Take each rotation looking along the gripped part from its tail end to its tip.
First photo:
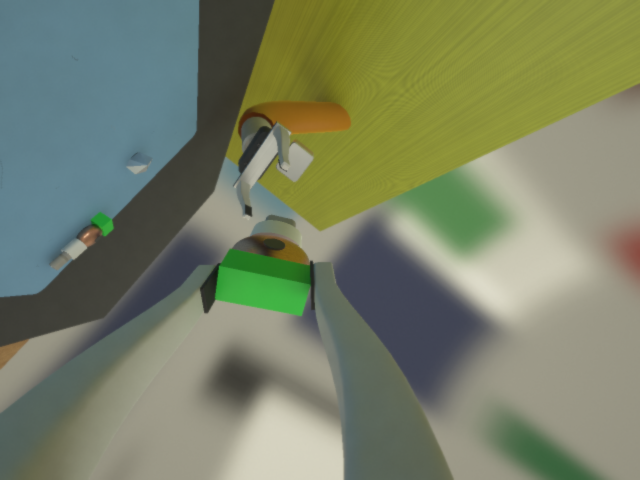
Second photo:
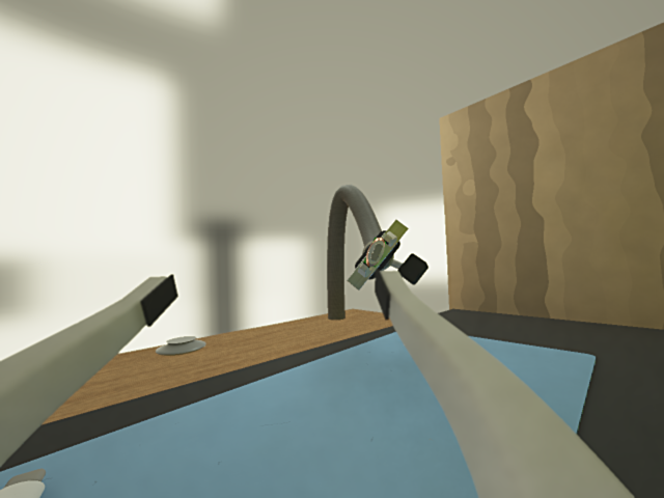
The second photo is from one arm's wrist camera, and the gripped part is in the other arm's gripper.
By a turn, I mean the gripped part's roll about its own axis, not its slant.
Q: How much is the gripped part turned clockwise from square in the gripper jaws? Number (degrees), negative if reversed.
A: +15

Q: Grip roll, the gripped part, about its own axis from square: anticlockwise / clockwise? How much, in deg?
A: clockwise, 15°
